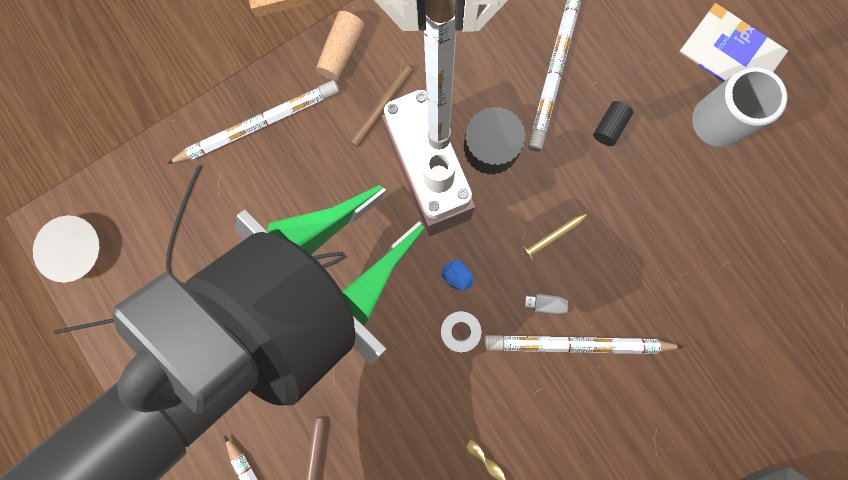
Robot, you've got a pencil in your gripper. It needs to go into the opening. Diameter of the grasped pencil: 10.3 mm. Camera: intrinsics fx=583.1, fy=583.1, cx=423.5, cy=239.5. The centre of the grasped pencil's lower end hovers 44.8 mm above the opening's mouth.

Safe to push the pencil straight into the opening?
Yes. It's lined up and straight, so guide it straight in.

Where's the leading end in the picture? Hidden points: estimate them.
(439, 139)

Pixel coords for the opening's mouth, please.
(439, 164)

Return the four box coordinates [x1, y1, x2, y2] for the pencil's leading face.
[430, 131, 448, 148]

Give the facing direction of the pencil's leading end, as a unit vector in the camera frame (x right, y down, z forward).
[0.02, 0.13, 0.99]

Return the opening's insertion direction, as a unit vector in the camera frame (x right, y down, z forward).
[0.02, 0.13, 0.99]

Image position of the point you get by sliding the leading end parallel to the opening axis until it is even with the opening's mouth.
(439, 164)
